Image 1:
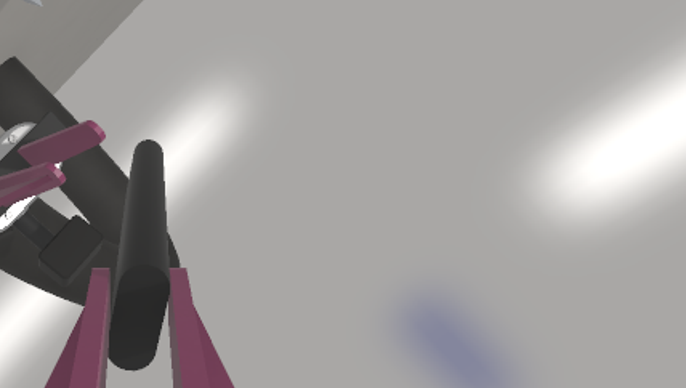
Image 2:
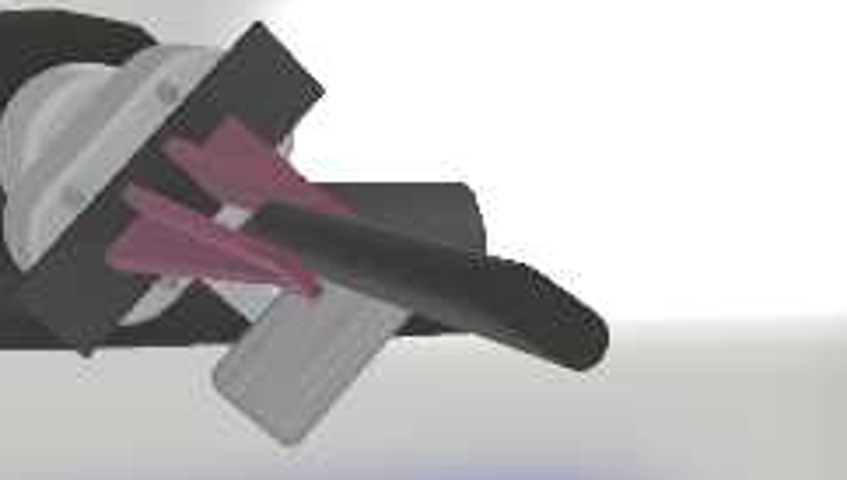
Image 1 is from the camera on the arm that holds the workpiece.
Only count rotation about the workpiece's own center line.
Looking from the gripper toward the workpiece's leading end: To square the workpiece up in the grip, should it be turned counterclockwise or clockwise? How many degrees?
counterclockwise, 11°
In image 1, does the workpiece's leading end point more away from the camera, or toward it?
away
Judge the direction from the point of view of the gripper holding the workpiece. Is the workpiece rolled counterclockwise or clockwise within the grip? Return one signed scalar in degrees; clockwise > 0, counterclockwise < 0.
11
